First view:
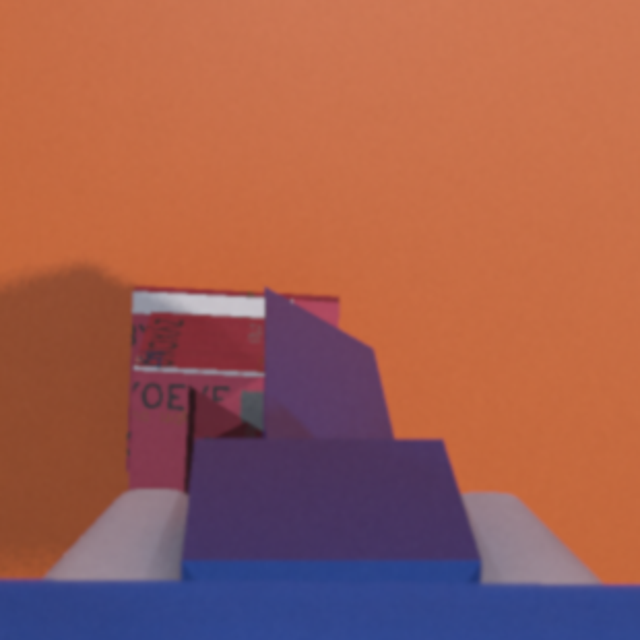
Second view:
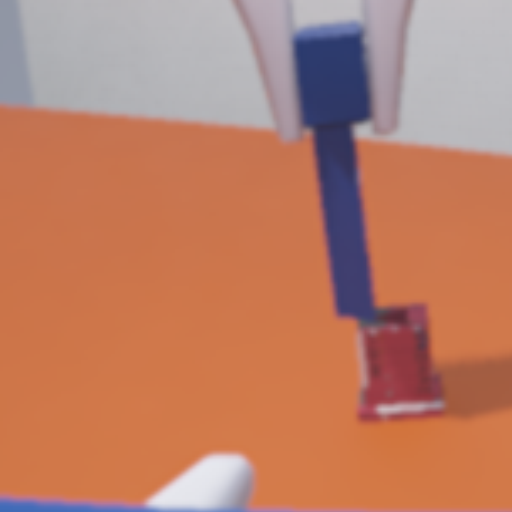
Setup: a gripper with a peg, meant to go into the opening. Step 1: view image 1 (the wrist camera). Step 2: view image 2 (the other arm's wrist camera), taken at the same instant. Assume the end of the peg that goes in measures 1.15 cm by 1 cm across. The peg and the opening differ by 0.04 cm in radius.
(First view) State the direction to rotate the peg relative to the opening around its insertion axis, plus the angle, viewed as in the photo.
clockwise, 3°
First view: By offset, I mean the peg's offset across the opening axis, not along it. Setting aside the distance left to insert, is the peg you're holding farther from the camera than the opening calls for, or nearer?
Nearer
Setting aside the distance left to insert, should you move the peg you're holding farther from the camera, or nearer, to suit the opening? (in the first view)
Farther
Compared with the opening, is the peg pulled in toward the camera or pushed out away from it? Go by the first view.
Pulled in
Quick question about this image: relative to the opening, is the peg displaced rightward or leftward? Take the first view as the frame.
It's displaced rightward.
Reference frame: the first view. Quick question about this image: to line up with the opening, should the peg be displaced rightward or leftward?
It should be displaced leftward.
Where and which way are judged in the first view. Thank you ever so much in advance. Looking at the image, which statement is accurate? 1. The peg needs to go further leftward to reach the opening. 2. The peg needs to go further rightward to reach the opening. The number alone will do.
1
